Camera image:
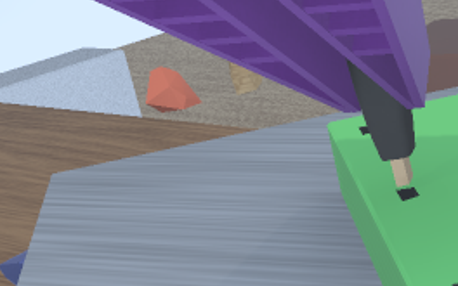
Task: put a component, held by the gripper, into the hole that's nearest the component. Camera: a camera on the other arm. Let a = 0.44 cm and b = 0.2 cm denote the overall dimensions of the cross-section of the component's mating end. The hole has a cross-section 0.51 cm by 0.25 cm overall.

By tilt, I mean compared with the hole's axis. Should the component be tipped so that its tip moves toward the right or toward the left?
Its tip should move toward the left.
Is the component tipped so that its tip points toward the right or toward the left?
Its tip points toward the right.
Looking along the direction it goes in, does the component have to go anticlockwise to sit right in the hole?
Yes
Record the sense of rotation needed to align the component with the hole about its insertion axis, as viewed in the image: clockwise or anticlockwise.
anticlockwise
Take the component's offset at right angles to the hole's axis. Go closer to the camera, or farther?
Closer.
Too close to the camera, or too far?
Too far.
